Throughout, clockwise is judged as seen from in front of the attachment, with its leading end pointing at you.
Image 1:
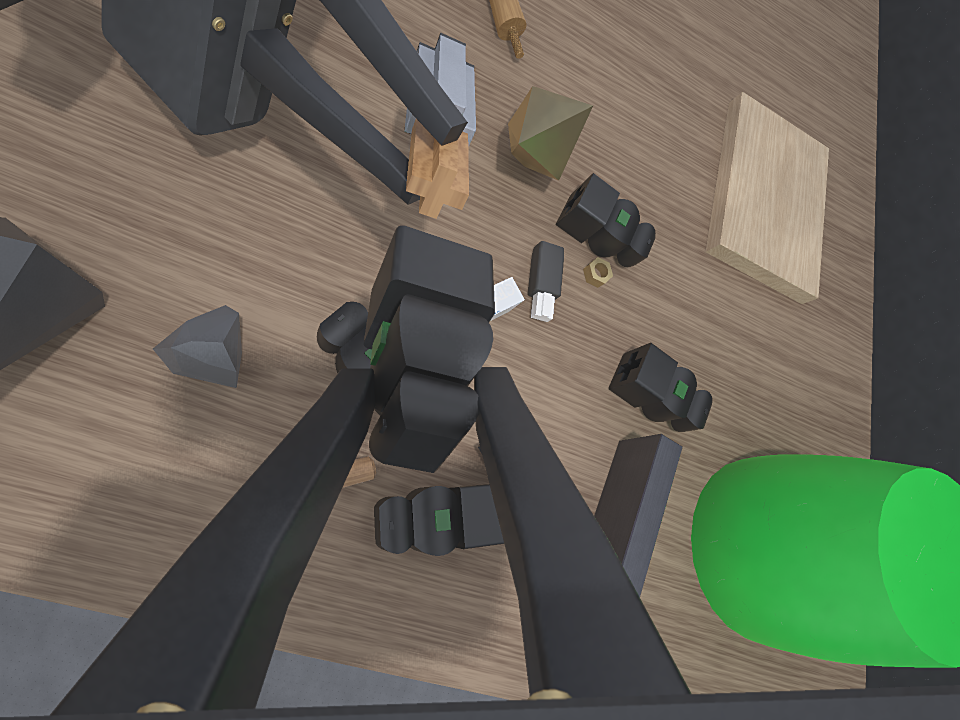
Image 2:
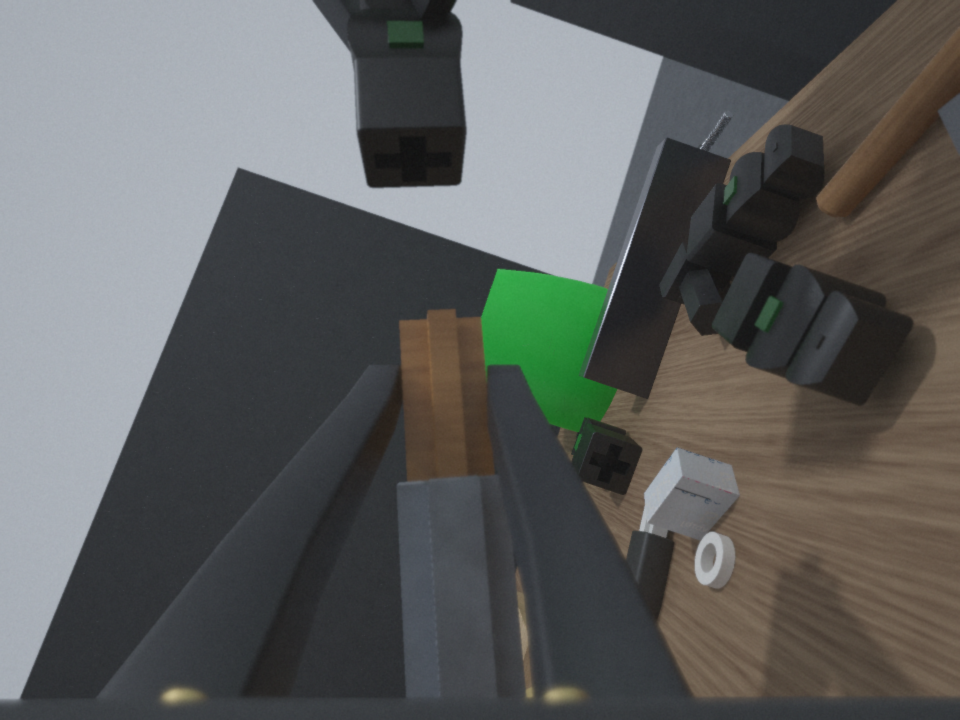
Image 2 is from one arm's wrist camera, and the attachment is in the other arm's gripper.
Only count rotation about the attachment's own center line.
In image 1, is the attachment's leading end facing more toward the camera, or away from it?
Away
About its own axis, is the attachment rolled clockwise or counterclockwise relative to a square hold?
Counterclockwise
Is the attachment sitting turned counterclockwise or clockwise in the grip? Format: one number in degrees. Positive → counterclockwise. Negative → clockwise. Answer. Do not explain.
23
